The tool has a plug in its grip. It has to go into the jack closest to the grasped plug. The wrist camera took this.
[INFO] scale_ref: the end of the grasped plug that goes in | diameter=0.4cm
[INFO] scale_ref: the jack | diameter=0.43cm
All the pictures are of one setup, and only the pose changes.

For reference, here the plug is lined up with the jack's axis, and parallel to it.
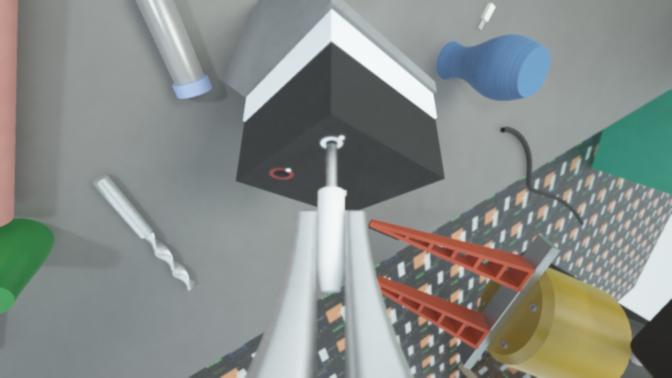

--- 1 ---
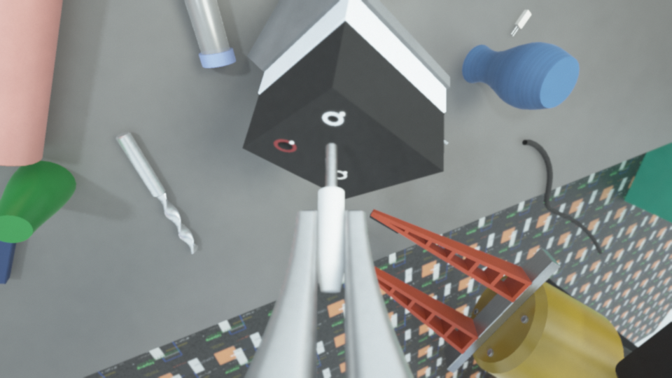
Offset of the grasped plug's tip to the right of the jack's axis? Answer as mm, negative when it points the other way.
1.2

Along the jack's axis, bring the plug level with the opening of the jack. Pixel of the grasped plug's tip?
(336, 119)

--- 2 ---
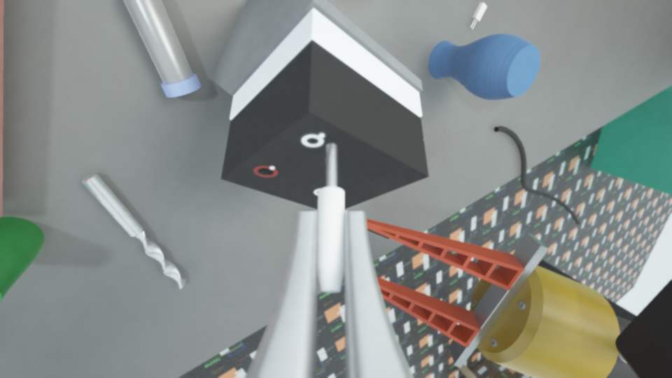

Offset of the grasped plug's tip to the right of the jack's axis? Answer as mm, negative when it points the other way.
6.7

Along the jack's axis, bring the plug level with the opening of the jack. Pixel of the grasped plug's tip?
(331, 140)

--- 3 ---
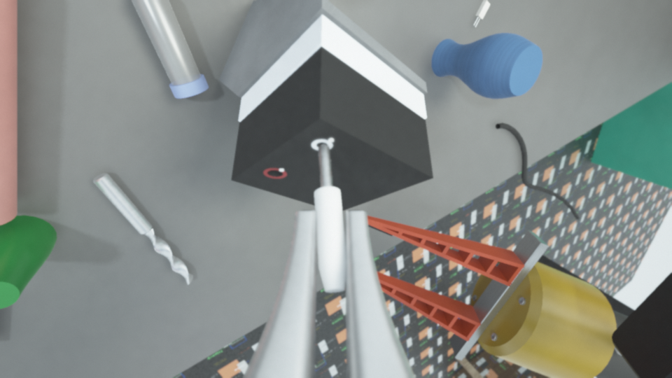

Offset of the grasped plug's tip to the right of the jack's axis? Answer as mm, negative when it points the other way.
0.6

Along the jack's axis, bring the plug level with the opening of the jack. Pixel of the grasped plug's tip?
(323, 140)
